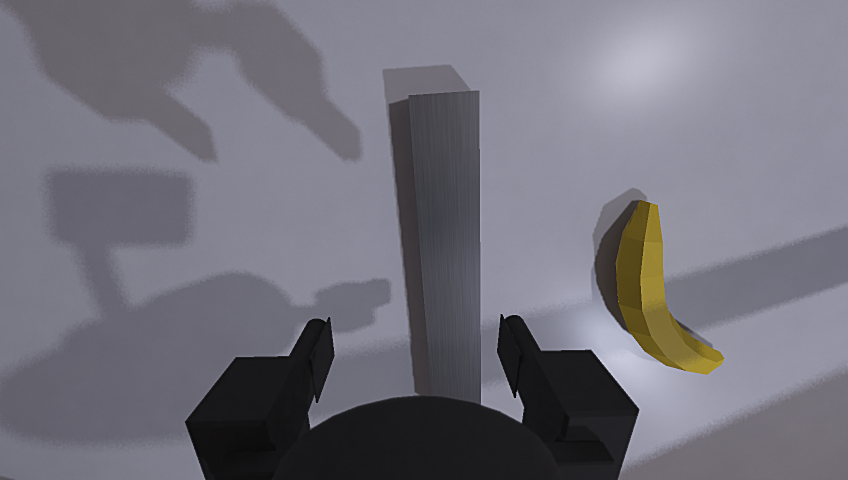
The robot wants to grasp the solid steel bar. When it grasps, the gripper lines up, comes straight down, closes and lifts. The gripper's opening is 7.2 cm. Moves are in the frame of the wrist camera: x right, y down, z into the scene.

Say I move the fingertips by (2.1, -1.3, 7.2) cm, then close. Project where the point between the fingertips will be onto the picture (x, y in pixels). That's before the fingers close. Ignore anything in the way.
(449, 281)

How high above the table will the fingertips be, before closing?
1.0 cm

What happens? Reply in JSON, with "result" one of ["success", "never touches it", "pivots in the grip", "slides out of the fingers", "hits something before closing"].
{"result": "success"}
